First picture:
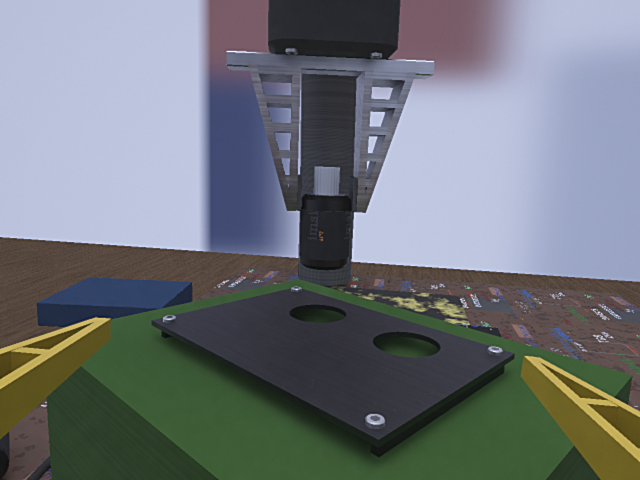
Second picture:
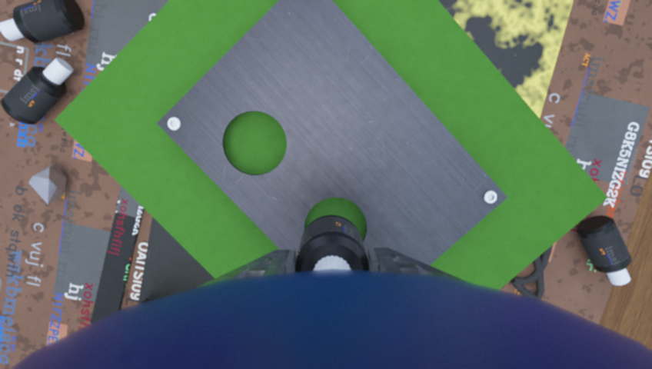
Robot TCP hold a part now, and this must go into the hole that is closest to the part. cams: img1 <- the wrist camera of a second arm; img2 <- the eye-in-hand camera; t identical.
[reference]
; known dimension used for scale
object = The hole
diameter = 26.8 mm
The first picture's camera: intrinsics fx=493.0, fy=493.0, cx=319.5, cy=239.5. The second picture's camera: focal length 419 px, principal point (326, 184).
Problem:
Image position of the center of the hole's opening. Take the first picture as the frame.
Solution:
(317, 313)

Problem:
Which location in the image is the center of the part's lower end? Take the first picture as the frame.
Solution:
(323, 265)

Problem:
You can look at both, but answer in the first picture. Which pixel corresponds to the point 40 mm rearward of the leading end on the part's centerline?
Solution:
(326, 178)

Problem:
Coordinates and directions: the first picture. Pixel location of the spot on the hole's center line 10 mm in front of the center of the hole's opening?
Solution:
(318, 292)

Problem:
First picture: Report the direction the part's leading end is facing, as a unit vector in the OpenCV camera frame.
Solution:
[-0.03, 0.98, 0.17]

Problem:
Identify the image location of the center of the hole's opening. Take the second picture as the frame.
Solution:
(335, 228)

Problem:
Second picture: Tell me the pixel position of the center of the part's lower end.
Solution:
(331, 243)

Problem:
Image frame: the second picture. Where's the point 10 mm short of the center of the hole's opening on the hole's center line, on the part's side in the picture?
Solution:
(335, 234)

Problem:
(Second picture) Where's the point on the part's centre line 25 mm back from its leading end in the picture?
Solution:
(331, 265)

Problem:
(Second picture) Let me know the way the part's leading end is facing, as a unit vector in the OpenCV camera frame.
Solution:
[0.01, -0.14, 0.99]

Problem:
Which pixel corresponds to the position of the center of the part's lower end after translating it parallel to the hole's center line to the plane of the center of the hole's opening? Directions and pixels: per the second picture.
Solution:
(331, 228)

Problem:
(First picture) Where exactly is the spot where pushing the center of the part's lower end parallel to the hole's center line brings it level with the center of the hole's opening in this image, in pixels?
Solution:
(321, 313)

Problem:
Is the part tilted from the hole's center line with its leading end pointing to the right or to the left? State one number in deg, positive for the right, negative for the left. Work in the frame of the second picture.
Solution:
0
